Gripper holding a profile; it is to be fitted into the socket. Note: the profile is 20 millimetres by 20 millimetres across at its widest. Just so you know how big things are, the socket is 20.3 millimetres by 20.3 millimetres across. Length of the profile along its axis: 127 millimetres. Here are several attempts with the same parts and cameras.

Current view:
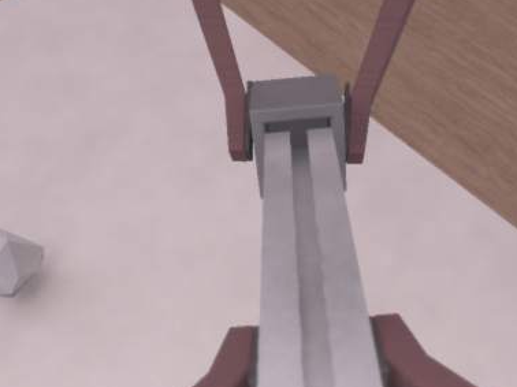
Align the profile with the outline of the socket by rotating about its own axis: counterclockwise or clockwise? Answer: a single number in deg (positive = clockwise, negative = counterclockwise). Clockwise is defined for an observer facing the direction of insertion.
0

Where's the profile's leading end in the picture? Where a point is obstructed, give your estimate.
(300, 162)

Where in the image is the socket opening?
(300, 153)

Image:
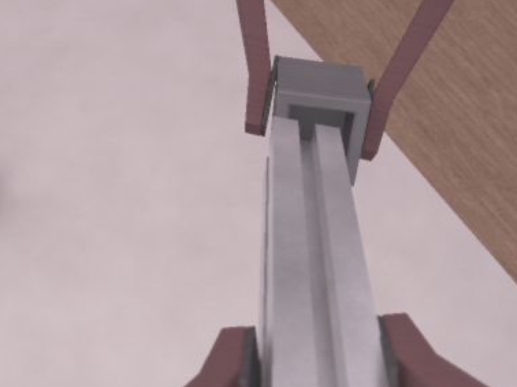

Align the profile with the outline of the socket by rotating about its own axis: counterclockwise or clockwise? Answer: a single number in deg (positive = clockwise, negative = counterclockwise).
-4

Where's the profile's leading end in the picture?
(300, 154)

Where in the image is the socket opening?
(318, 141)

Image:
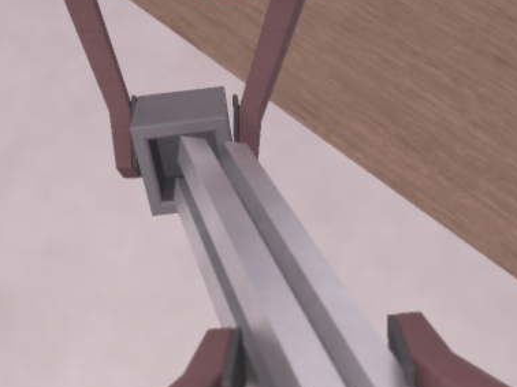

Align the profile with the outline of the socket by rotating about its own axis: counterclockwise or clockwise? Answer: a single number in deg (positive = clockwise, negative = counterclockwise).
-17

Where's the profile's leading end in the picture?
(209, 172)

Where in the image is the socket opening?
(187, 169)

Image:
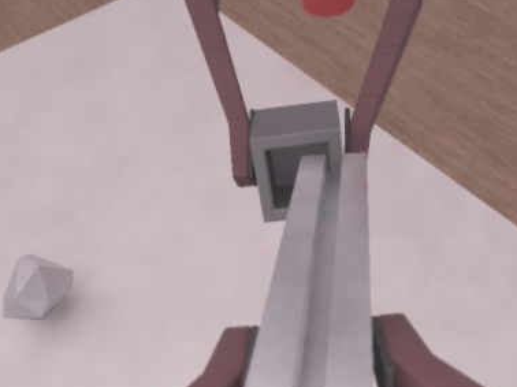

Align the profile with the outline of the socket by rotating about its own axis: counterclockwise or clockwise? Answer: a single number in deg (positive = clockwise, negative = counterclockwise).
-2

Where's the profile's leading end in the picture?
(335, 185)

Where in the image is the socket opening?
(300, 178)

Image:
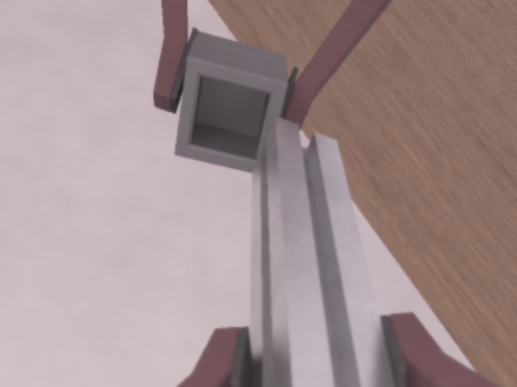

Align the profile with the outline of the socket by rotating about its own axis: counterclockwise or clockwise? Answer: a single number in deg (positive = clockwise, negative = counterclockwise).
-8

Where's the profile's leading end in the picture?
(293, 158)

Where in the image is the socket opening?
(229, 121)

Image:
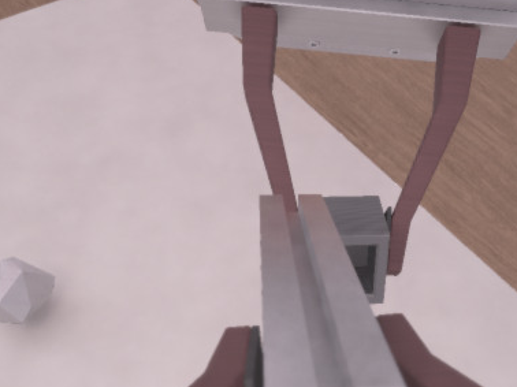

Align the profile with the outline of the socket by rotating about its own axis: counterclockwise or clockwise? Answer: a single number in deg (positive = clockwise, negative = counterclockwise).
-2

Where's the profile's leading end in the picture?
(290, 225)

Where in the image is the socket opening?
(346, 272)

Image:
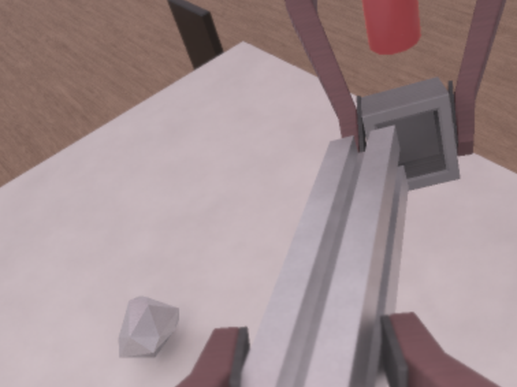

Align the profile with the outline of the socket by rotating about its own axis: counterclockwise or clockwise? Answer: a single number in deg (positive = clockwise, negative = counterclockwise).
+2

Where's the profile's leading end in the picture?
(369, 164)

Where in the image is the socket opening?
(412, 148)
